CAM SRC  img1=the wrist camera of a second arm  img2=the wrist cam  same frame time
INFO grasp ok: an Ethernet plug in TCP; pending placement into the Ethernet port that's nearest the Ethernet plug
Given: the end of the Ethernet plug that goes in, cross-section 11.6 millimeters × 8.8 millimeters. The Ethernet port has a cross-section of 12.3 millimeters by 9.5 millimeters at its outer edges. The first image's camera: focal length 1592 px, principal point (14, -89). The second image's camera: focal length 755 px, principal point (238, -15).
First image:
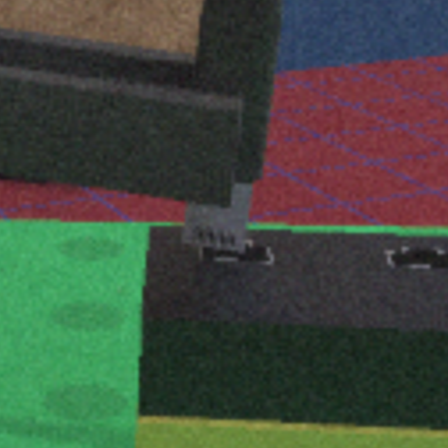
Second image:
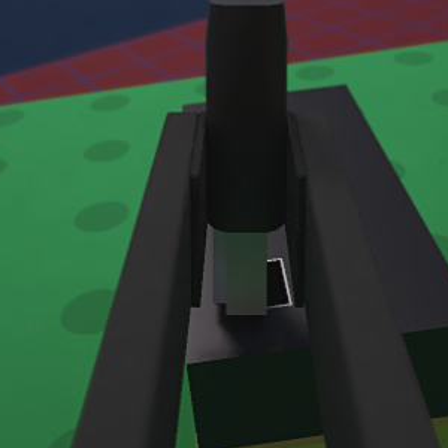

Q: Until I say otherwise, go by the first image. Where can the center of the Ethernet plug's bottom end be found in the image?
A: (214, 240)
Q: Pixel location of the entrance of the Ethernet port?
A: (235, 253)
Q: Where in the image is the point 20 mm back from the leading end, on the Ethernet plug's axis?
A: (226, 143)
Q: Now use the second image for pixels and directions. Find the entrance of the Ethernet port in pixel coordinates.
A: (264, 283)
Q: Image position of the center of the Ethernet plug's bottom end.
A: (245, 296)
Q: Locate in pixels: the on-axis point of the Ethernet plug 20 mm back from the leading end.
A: (246, 185)
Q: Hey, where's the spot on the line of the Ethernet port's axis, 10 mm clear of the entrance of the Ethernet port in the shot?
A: (258, 234)
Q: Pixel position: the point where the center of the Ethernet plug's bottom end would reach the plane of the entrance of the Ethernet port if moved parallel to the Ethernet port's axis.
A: (246, 301)
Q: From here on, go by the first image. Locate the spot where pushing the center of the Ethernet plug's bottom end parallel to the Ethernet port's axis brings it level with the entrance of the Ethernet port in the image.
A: (214, 246)
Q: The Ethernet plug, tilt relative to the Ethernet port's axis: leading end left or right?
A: Left
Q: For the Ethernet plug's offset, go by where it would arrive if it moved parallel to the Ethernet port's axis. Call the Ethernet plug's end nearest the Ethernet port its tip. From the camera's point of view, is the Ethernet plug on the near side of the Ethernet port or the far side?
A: The far side.
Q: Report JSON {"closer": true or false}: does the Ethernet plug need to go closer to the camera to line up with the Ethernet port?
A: {"closer": true}
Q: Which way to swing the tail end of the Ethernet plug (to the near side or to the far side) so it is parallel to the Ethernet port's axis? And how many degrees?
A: 6° to the far side
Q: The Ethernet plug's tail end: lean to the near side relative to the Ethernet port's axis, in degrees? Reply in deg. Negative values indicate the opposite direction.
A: 6
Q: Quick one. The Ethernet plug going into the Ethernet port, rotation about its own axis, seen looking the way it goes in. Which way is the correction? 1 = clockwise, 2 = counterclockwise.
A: 2
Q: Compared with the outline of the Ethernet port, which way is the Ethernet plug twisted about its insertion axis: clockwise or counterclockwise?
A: It's twisted clockwise.
